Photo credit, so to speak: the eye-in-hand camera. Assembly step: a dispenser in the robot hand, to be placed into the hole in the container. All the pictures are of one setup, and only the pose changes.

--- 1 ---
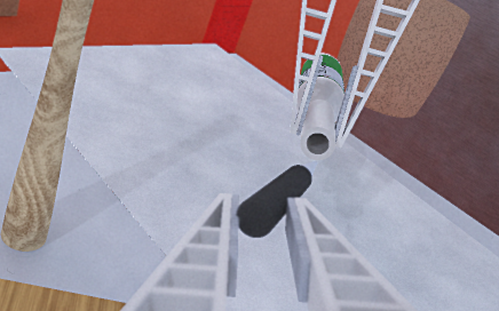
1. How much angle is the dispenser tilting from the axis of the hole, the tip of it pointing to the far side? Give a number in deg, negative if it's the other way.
12.4
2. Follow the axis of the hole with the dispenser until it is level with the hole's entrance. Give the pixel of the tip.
[316, 154]
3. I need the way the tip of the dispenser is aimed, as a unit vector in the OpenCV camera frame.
[0.29, 0.01, 0.96]

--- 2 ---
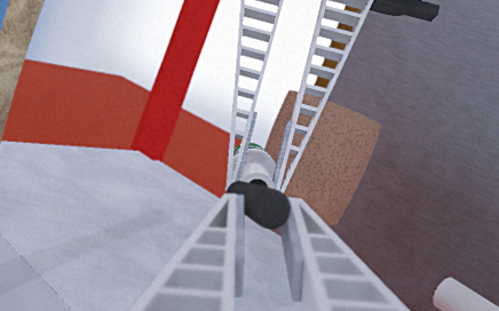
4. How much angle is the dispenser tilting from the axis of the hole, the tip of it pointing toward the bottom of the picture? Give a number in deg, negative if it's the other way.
4.3
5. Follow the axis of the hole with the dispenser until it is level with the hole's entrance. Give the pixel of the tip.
[227, 188]
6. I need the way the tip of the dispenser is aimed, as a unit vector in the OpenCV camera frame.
[-0.03, 0.12, 0.99]

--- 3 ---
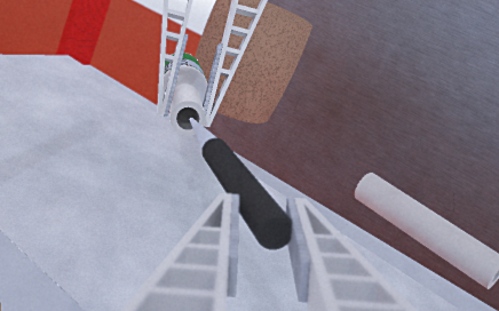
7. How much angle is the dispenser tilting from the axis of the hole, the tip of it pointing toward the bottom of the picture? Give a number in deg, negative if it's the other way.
-0.6
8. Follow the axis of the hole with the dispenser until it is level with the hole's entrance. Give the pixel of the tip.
[191, 118]
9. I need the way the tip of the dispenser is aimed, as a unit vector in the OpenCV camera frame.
[-0.16, -0.16, 0.97]

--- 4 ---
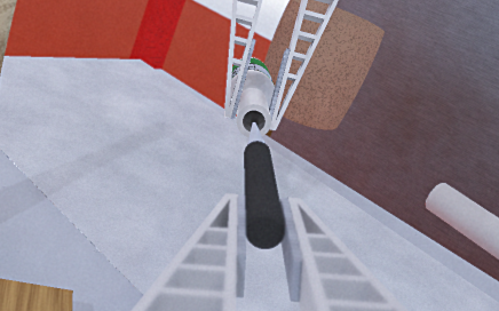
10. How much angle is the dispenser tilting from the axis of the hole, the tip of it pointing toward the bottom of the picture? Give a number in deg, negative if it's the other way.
0.0
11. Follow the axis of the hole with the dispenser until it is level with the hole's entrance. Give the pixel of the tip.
[253, 121]
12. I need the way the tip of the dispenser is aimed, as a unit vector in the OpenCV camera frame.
[0.07, -0.14, 0.99]

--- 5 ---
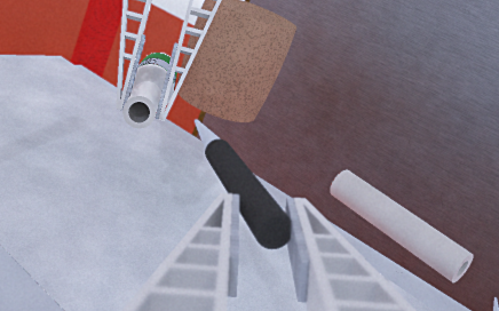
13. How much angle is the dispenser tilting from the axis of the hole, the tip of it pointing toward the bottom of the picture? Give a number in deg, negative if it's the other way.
-0.4
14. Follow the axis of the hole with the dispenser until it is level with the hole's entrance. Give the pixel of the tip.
[195, 111]
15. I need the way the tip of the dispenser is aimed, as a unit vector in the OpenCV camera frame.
[-0.14, -0.15, 0.98]

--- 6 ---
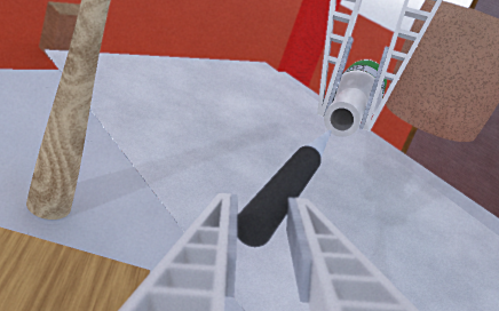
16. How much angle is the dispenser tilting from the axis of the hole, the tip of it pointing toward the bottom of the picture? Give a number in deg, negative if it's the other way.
0.2
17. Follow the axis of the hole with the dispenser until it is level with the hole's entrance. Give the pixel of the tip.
[331, 128]
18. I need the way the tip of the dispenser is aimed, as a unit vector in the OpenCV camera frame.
[0.34, -0.12, 0.94]

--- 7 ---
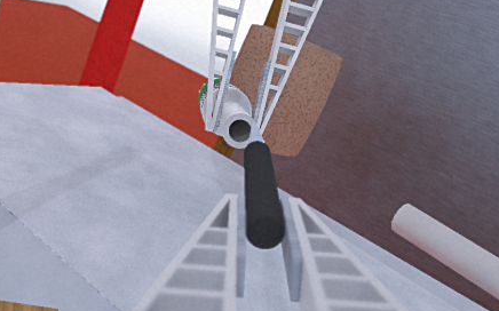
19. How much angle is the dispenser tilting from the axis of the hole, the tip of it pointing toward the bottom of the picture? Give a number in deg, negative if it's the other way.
-3.9
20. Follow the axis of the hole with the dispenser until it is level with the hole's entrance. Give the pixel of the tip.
[253, 123]
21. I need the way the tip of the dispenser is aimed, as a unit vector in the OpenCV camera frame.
[0.07, -0.14, 0.99]

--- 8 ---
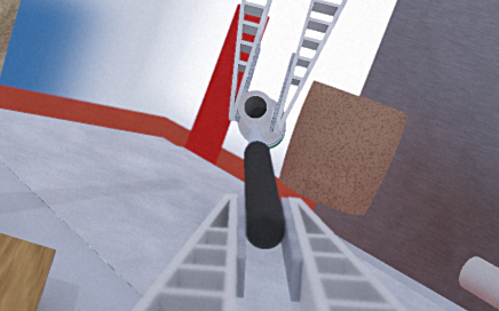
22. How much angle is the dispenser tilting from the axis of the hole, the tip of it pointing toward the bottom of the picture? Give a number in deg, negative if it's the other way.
-14.8
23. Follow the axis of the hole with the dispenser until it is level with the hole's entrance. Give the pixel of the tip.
[254, 124]
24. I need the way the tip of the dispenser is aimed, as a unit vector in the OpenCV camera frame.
[0.07, -0.14, 0.99]
